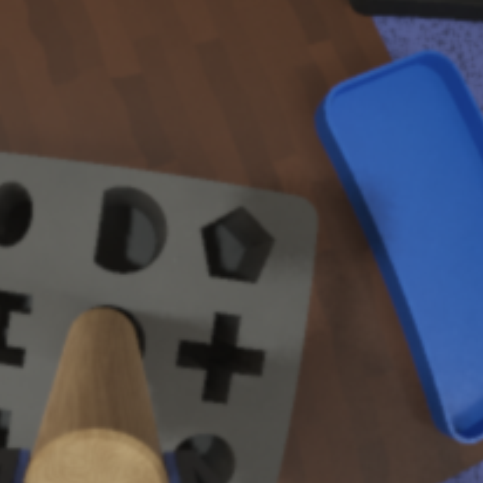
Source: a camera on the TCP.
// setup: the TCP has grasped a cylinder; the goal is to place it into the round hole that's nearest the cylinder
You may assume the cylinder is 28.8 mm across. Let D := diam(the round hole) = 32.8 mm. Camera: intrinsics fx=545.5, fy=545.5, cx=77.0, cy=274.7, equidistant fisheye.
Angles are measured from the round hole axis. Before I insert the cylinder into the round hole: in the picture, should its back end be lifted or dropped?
Lifted
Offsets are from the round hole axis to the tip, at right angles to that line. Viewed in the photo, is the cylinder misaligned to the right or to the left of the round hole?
Left
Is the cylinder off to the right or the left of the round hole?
It's off to the left.
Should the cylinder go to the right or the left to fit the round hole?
It should go to the right.
